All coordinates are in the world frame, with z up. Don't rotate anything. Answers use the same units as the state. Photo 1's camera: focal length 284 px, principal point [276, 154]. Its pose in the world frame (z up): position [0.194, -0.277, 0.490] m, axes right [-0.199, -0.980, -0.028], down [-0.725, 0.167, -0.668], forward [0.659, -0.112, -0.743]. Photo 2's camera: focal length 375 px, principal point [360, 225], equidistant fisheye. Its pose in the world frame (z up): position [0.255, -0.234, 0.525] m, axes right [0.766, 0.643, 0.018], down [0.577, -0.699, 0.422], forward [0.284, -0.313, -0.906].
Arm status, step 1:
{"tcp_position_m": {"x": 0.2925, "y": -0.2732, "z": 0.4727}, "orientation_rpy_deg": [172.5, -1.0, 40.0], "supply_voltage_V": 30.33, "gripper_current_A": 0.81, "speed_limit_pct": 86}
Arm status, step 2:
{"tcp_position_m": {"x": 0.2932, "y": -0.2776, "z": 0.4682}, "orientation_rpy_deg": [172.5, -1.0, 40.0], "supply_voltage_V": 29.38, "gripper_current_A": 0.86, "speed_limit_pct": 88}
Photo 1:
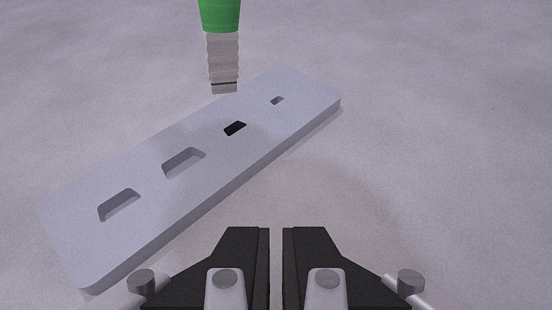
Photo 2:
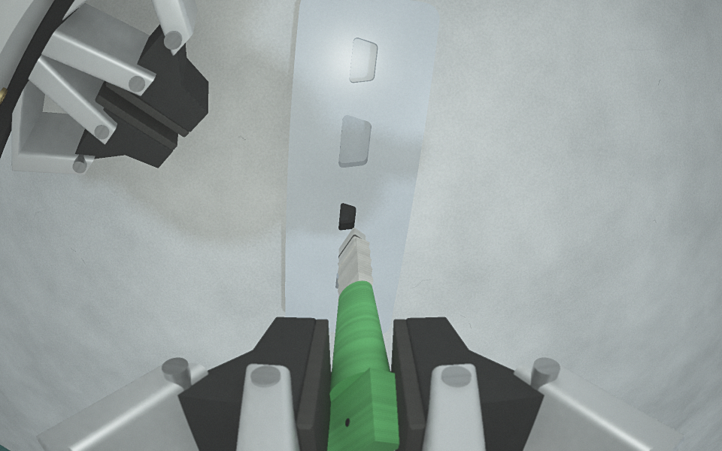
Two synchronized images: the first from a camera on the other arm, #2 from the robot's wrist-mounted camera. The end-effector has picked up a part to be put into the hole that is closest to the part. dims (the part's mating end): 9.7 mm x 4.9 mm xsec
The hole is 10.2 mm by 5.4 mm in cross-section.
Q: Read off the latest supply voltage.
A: 29.38 V
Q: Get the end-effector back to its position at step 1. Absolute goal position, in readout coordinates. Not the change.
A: {"x": 0.2925, "y": -0.2732, "z": 0.4727}
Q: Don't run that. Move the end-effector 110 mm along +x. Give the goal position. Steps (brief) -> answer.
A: Now at {"x": 0.2932, "y": -0.2776, "z": 0.4682}
Move by {"x": 0.1100, "y": 0.0000, "z": 0.0000}
x: 0.2932 + 0.1100 = 0.4032
y: -0.2776 + 0.0000 = -0.2776
z: 0.4682 + 0.0000 = 0.4682
=> {"x": 0.4032, "y": -0.2776, "z": 0.4682}
